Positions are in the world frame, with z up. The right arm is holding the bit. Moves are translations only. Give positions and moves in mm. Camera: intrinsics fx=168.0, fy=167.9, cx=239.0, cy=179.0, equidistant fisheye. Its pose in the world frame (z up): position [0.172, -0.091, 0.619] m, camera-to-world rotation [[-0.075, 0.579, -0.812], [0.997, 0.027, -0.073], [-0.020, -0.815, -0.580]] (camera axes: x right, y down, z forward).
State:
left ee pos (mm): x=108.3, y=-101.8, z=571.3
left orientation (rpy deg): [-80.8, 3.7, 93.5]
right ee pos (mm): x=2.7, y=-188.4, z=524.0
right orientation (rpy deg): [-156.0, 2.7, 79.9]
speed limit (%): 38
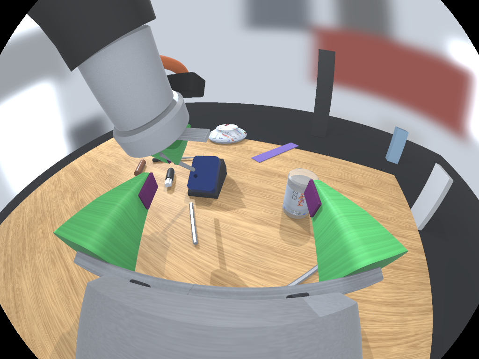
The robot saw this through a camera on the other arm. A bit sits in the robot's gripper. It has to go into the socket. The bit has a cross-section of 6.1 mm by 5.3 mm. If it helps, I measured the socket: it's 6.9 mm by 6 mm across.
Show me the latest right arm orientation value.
[-156.0, 2.7, 79.9]
